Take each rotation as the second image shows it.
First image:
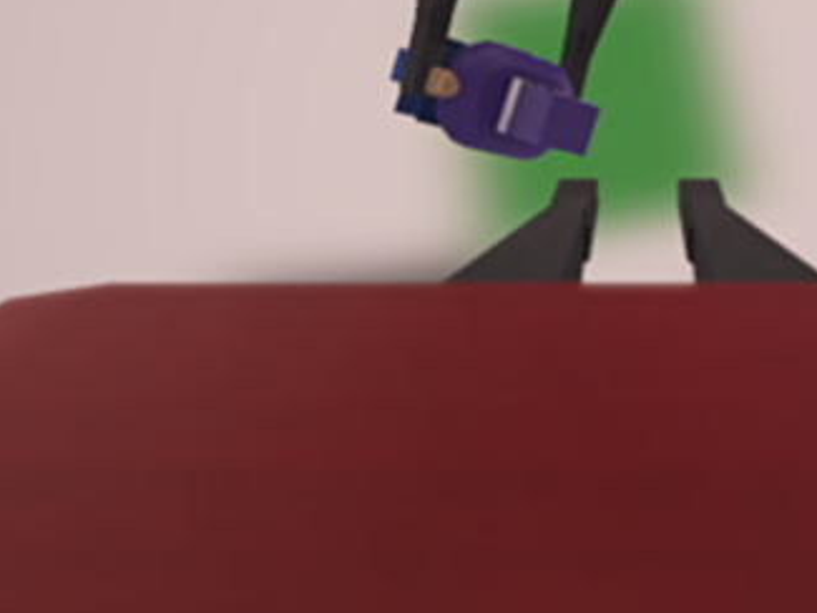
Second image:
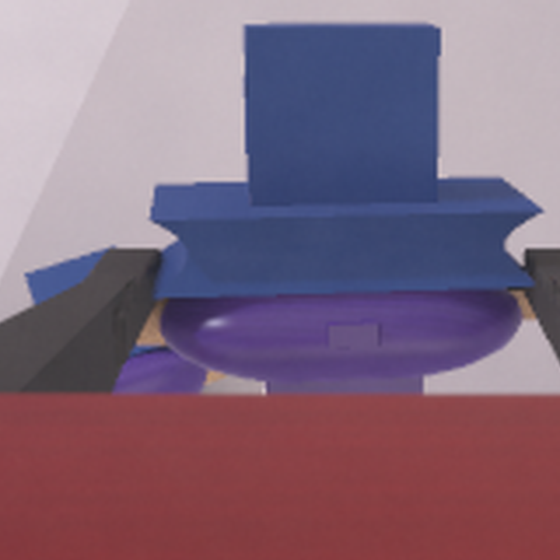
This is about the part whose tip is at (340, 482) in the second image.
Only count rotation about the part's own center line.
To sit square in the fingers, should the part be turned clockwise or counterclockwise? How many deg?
6° clockwise
